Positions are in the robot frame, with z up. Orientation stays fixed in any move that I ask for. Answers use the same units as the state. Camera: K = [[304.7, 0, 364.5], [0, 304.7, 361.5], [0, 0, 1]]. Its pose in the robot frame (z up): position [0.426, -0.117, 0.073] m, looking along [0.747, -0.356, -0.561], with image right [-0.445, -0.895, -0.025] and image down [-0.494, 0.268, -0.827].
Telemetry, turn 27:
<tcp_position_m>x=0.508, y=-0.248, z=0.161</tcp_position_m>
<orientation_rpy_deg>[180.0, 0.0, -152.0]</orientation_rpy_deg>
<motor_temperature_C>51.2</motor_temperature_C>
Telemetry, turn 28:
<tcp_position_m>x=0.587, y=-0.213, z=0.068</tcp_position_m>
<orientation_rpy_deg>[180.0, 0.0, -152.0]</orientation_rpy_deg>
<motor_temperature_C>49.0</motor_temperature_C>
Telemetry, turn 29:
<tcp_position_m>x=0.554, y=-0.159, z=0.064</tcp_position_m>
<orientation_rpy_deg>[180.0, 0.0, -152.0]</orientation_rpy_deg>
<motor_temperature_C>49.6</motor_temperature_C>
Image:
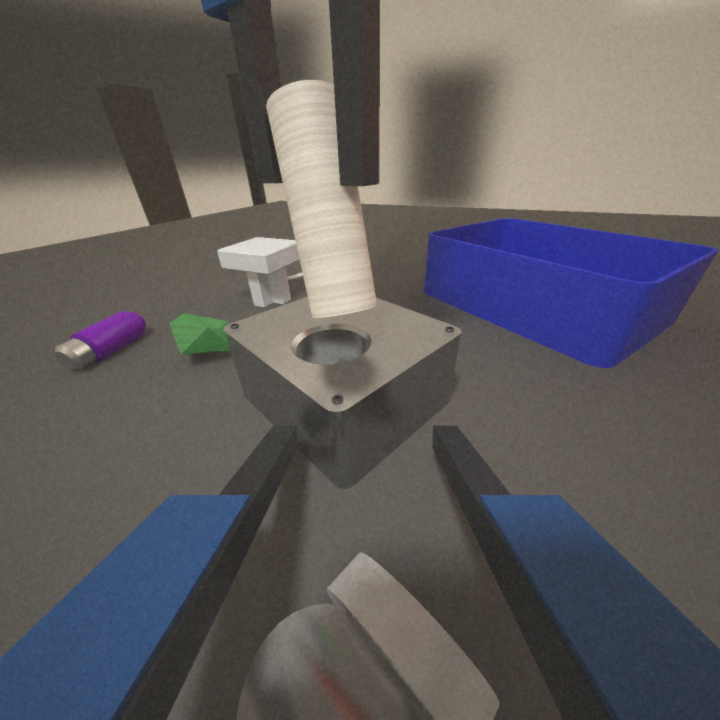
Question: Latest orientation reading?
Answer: [180.0, 0.0, -152.0]

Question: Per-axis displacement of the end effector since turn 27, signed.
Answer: x=0.046, y=0.089, z=-0.097

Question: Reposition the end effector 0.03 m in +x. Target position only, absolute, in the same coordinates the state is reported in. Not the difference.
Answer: x=0.584, y=-0.159, z=0.064
